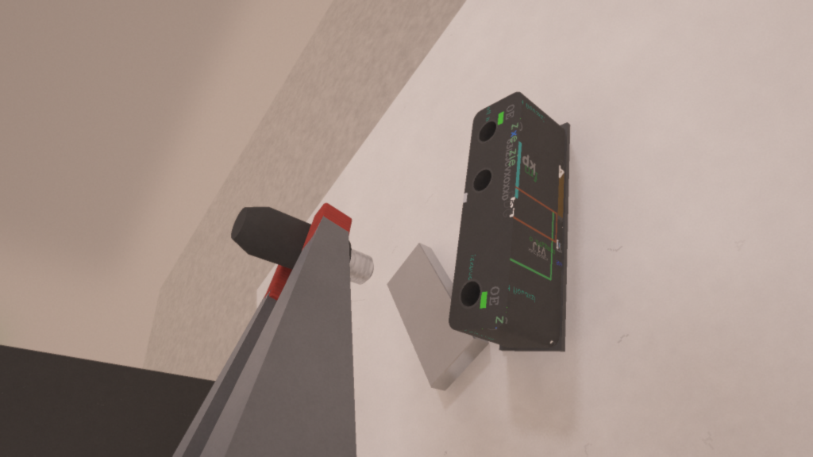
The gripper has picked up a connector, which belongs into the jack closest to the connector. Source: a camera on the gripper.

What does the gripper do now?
Move the connector 7 mm up in the image and 3 mm farther from the camera. Then slide it straight in.
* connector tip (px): (367, 271)
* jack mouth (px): (470, 293)
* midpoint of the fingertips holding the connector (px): (314, 241)
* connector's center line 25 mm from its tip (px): (313, 250)
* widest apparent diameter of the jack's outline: 26 px
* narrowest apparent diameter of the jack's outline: 18 px
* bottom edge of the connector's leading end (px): (363, 281)
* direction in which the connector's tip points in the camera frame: [0.76, 0.36, 0.55]
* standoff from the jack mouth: 60 mm
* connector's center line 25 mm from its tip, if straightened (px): (313, 250)
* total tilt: 0.0 degrees
